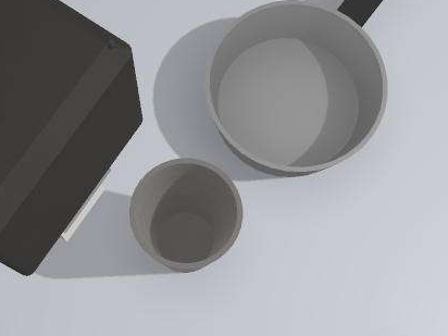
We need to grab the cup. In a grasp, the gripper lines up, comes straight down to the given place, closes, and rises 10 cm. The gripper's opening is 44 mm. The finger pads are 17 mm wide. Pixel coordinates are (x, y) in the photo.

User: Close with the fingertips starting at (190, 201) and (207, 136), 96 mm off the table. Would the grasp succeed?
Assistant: No
